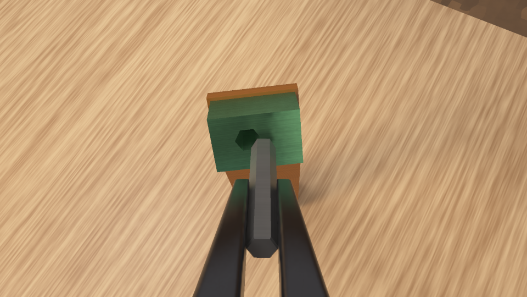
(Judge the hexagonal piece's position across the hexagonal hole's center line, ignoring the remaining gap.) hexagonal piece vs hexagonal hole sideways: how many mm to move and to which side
6 mm, left
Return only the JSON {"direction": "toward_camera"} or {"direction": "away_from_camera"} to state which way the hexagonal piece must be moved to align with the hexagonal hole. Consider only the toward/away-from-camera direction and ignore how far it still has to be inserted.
{"direction": "toward_camera"}
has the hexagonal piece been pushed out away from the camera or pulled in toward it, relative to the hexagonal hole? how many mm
pushed out away from the camera, 2 mm
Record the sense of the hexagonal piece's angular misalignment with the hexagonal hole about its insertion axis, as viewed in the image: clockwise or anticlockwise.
clockwise
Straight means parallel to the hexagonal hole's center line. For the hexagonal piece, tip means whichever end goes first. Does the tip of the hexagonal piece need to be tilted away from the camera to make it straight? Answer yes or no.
yes
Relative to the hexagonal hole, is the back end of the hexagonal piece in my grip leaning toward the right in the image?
No
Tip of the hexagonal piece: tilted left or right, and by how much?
Right by 3°
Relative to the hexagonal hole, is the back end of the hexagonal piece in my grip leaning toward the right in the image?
No
